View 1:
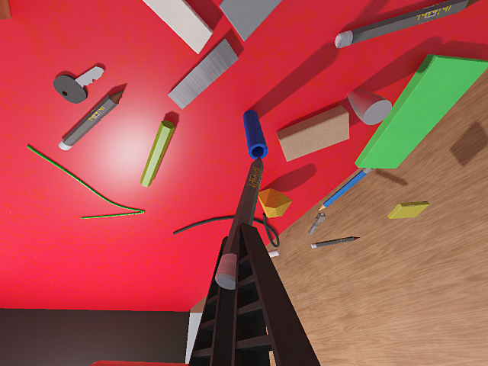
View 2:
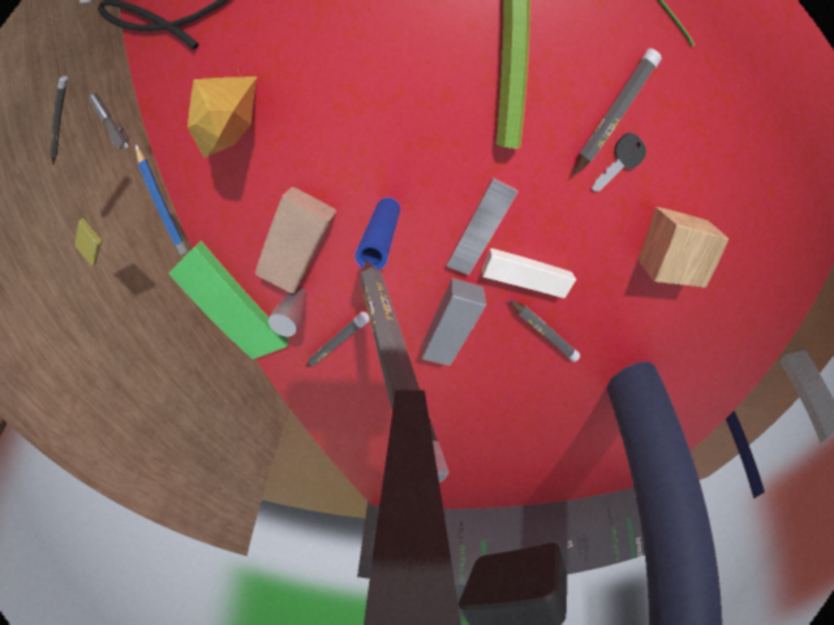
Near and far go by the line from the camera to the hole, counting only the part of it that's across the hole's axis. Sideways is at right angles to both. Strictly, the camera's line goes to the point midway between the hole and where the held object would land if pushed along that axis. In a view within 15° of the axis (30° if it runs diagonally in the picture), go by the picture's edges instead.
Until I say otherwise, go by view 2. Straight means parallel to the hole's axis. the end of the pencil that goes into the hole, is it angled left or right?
left
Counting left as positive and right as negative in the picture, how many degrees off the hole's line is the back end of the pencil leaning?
-18°
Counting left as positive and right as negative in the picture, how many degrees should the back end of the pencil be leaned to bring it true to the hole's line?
18°
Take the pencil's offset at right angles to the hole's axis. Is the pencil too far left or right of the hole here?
left
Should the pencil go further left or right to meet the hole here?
right
